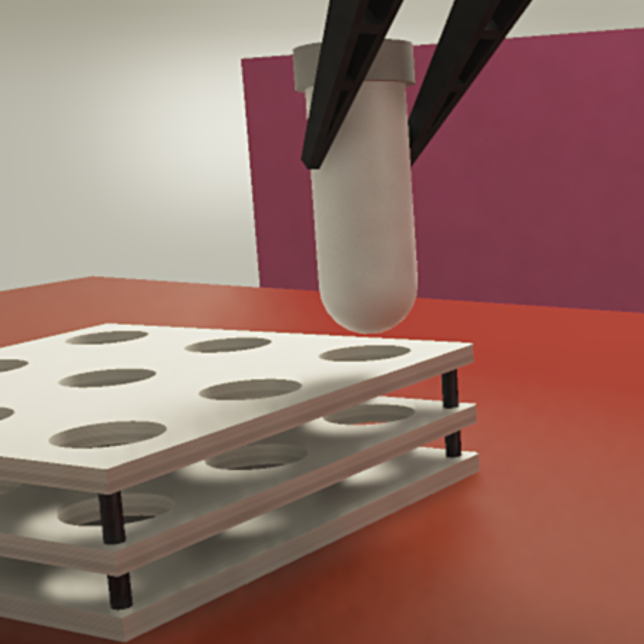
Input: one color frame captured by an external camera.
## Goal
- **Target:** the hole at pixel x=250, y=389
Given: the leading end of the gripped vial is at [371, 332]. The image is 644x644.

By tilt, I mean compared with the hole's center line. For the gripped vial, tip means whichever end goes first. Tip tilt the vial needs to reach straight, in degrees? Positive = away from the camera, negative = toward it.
+6°
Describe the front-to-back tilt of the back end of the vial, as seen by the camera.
Leaning away from the camera
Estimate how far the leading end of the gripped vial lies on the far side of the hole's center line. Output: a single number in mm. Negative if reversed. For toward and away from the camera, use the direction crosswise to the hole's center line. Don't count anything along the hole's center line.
6
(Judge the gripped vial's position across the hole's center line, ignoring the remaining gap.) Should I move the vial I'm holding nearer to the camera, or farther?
I should move it nearer.
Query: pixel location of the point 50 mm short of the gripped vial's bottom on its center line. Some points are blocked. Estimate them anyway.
[359, 146]
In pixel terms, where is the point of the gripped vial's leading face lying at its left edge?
[362, 333]
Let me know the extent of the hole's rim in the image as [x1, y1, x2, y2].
[198, 378, 302, 400]
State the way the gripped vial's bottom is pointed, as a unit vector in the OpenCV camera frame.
[0.06, 0.99, 0.11]
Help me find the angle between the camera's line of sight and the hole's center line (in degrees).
79°
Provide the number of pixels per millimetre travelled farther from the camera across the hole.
0.7
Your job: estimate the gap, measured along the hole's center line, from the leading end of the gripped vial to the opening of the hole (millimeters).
12 mm
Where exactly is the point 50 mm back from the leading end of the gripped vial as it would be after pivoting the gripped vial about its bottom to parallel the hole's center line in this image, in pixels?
[359, 146]
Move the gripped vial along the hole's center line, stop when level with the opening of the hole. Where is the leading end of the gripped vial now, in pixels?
[374, 375]
